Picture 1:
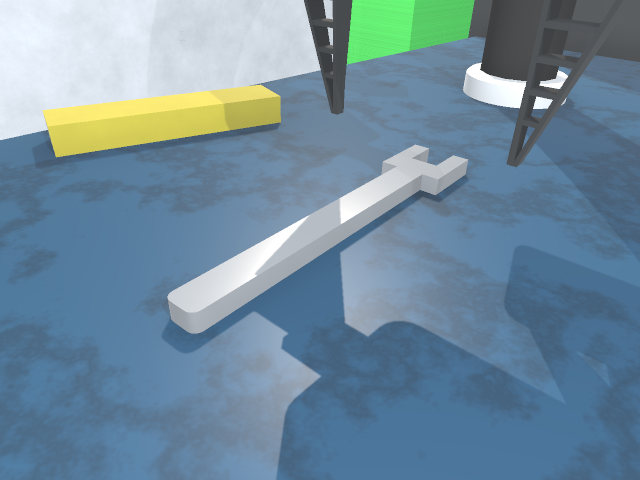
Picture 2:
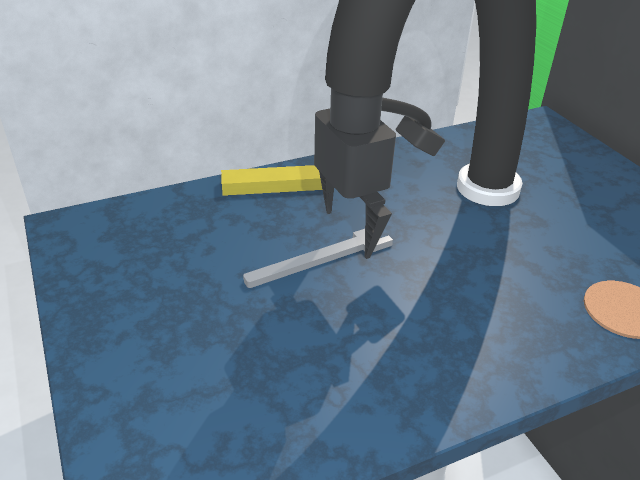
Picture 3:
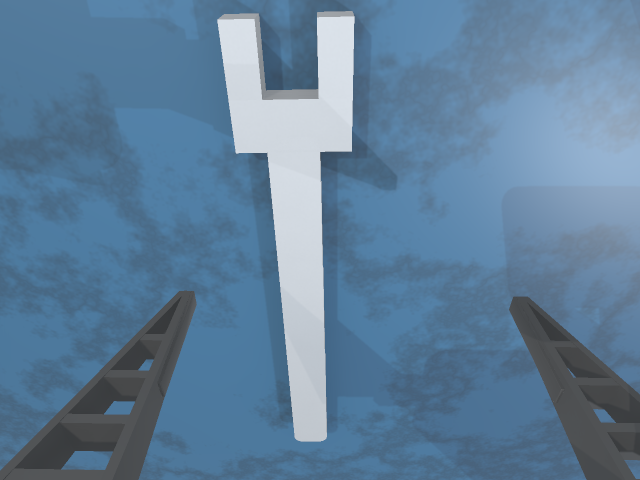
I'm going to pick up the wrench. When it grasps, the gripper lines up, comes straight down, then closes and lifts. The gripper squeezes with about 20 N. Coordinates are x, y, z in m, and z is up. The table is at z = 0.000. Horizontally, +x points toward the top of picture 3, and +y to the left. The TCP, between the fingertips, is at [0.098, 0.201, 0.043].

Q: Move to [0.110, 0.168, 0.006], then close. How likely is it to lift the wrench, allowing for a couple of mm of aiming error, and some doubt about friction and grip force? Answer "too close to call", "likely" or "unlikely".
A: unlikely

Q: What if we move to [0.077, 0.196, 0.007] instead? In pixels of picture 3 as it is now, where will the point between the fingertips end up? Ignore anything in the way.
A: [357, 278]

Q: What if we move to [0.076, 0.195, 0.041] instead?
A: [368, 349]

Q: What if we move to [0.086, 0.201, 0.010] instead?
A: [347, 265]
